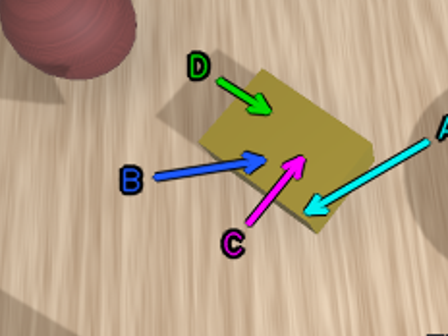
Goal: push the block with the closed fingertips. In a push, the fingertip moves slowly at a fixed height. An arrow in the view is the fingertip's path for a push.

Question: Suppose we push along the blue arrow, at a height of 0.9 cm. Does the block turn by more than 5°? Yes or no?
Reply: Yes
